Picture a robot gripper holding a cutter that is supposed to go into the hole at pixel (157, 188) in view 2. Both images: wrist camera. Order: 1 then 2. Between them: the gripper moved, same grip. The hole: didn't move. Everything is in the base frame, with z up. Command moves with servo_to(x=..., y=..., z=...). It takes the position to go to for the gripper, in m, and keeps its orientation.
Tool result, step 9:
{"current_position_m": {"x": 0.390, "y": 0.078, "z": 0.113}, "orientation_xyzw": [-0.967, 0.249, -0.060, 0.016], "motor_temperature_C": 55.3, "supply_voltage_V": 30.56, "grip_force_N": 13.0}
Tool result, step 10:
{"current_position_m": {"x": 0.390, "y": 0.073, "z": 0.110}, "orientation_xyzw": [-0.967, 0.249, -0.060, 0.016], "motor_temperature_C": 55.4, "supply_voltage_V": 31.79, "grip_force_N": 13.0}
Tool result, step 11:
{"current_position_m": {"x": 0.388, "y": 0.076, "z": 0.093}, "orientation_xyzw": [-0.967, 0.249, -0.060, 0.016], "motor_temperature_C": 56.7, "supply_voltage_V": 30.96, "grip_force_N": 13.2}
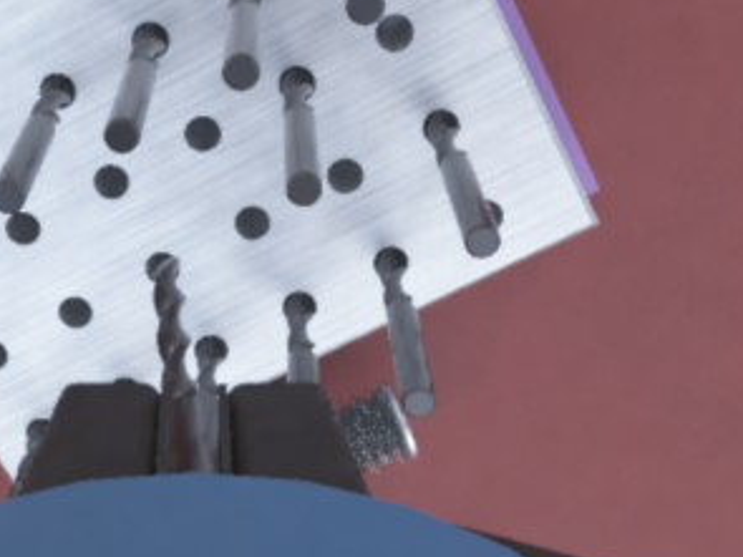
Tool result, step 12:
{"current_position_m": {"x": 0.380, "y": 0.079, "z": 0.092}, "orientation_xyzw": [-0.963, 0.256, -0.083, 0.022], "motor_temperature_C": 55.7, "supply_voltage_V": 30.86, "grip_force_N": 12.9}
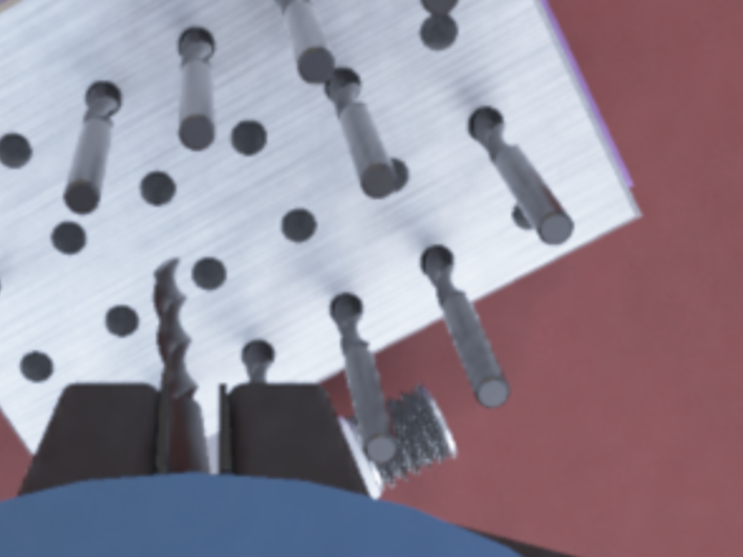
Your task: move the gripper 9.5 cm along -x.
servo_to(x=0.285, y=0.079, z=0.092)
